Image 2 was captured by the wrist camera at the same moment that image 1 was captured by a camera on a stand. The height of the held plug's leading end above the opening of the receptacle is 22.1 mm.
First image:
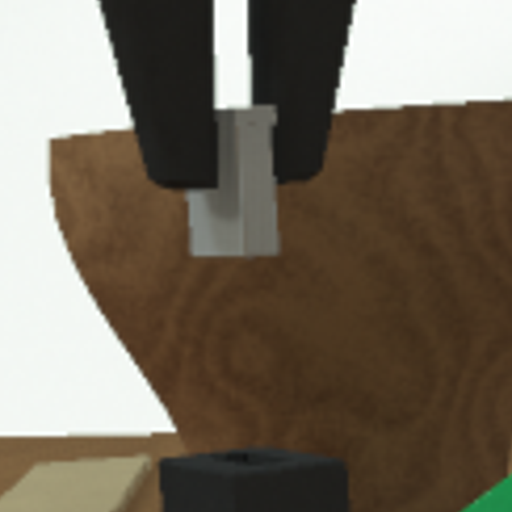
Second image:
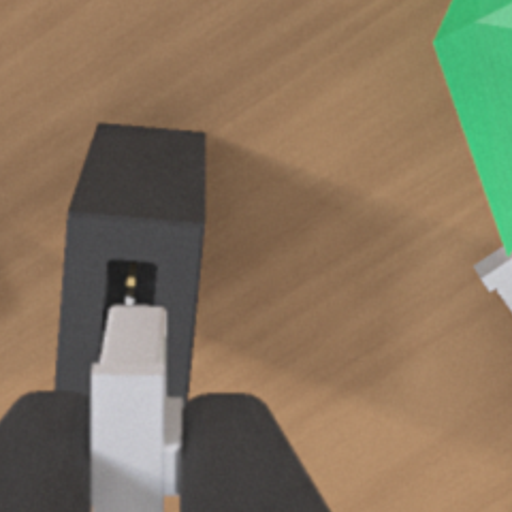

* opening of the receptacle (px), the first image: (249, 458)
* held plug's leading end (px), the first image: (235, 256)
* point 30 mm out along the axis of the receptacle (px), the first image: (227, 185)
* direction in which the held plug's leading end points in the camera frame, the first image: [0.07, 0.99, 0.12]
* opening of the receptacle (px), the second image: (126, 326)
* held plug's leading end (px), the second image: (138, 381)
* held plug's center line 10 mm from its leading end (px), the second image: (131, 434)
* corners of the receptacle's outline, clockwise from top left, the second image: (107, 258), (158, 262), (146, 393), (96, 388)
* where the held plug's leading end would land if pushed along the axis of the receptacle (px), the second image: (148, 290)
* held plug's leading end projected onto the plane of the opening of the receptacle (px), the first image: (250, 454)
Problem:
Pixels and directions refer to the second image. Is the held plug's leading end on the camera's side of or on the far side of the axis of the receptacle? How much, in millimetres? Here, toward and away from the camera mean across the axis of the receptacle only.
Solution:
3.9 mm to the camera's side
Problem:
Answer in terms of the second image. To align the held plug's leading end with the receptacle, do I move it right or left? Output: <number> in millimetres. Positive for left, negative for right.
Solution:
1.6
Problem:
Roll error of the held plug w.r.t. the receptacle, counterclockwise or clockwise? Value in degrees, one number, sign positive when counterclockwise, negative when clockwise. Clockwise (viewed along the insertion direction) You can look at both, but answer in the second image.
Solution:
5
